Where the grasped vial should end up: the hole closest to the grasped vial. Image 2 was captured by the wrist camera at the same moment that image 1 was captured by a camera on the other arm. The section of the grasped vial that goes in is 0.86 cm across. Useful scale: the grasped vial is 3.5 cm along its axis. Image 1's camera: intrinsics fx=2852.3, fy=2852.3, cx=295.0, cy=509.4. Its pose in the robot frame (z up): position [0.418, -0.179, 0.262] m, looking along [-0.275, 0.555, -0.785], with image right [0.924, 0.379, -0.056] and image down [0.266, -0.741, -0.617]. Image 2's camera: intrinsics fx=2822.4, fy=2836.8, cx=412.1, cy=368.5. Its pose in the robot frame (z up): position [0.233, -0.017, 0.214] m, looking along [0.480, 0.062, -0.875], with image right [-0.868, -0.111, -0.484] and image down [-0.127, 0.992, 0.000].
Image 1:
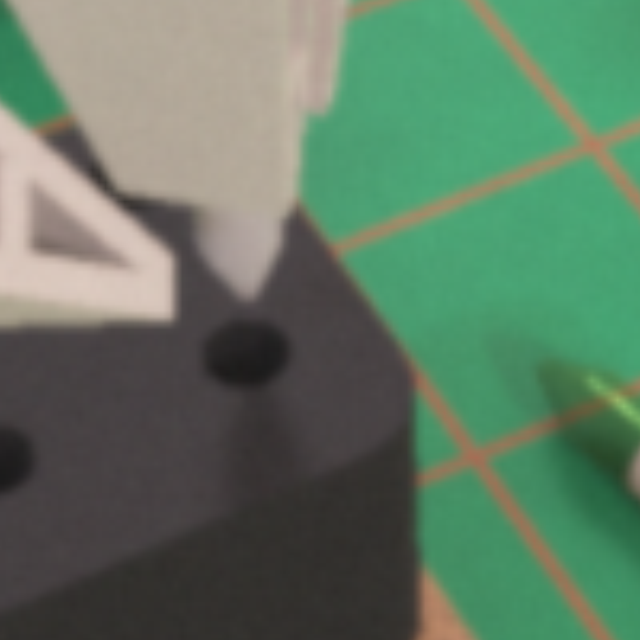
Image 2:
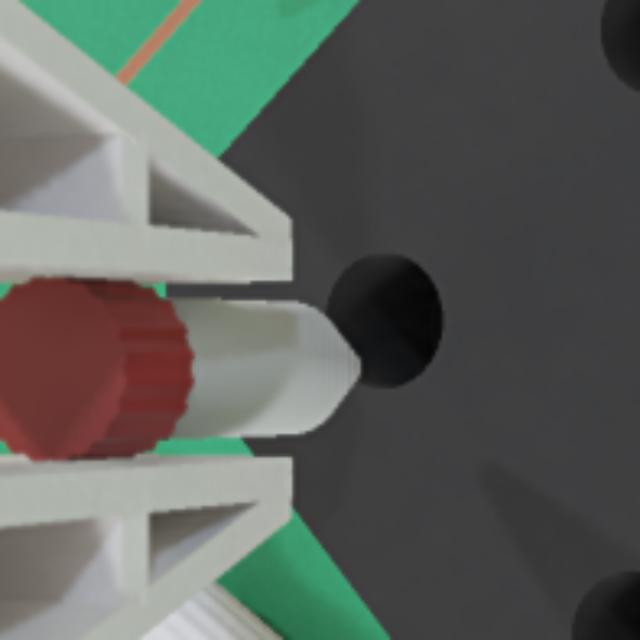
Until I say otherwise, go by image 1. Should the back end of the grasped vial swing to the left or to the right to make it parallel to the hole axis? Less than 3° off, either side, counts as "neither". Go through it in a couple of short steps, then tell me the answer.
Tip at (246, 291)
10 mm back along its center line: (237, 221)
If it were straight, that would be at (239, 222)
The difference has a component of 1.9 px to the left
At about 10.17 px/mm, that's 1.9 / 10.17 = 0.2 mm
Its back end leans asin(0.2 / 10) = 1° that way, so its tip points to the right
So: neither

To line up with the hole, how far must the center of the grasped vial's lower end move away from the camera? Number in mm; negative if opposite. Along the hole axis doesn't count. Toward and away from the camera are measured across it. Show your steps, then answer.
Image 1: tip at (246, 291), hole at (246, 353)
Image 2: tip at (347, 367), hole at (383, 320)
Let g be the gap along the axis, d the offset away from image 1's camera, and s the offset to the right in image 1
s ≈ 0.7 mm
In image 1 it looks 6.2 mm out along the axis: 0.66 g + 0.75 d = 6.2
In image 2 it looks 3.2 mm across the axis (down is positive): 0.93 d + 0.37 s = 3.2
Solving: g = 5.8 mm, d = 3.2 mm
So: -3.2
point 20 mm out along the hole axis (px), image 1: (231, 216)
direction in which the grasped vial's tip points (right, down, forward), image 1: [0.08, 0.62, 0.78]
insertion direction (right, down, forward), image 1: [0.06, 0.62, 0.79]
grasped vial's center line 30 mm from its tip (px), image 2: (95, 369)
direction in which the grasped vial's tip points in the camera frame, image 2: [0.47, 0.00, 0.88]
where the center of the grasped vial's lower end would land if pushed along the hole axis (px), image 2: (389, 367)
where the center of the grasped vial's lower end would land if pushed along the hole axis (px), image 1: (250, 329)

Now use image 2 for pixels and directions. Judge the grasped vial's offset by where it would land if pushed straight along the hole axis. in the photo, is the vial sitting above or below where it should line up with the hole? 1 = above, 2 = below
2

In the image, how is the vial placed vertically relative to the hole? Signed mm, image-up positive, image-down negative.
-3.2 mm

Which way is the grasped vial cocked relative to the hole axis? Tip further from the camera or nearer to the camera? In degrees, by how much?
further, 1°
